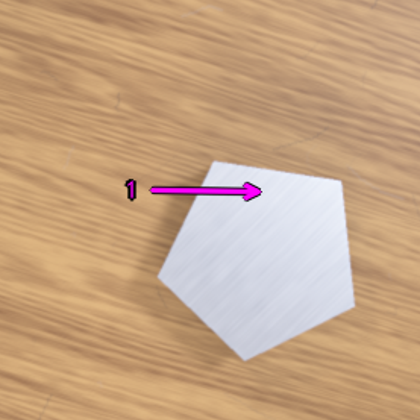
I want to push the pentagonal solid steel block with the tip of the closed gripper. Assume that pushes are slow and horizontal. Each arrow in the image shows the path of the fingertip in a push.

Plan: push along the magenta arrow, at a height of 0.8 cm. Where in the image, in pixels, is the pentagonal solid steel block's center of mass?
(259, 256)

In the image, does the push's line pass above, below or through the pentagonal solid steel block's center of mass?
Above it

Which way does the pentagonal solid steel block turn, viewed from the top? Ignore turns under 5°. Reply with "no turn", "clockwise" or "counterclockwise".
clockwise
